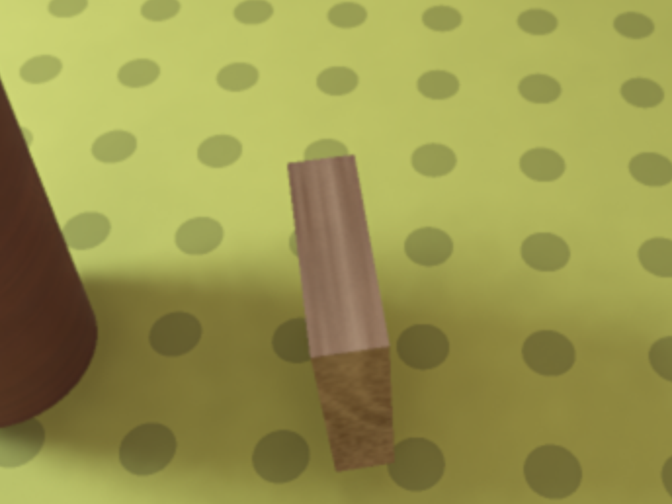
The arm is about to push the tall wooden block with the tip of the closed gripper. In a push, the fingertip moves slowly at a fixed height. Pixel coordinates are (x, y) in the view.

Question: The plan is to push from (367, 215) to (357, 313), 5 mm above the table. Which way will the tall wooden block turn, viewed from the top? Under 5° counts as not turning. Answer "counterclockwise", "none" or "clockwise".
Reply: none
